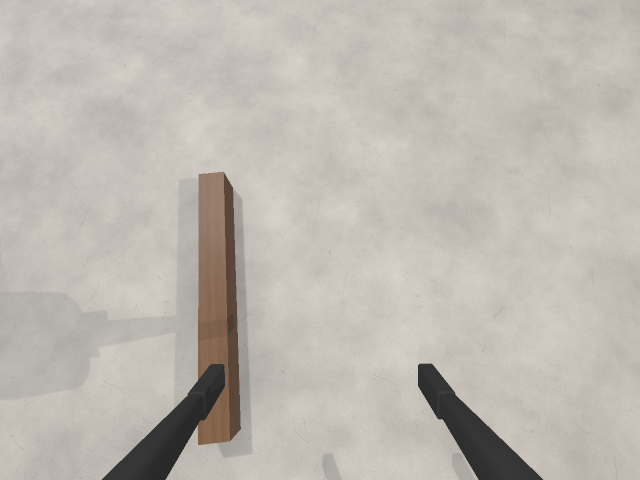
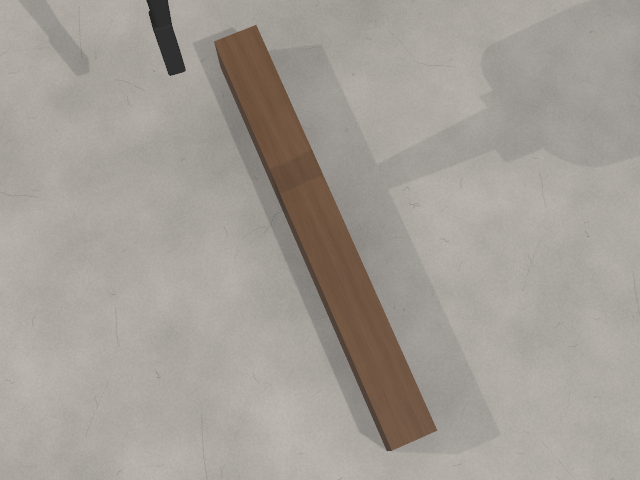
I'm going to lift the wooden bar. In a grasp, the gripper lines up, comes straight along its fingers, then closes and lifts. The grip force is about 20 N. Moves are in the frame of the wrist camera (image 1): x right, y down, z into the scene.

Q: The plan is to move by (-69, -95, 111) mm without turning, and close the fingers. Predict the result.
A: The fingers miss it, and close on air.

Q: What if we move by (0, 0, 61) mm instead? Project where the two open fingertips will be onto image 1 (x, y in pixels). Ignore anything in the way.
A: (257, 328) and (384, 328)

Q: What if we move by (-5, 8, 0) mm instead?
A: (210, 396) and (402, 395)

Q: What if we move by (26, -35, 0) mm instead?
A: (298, 277) and (491, 276)
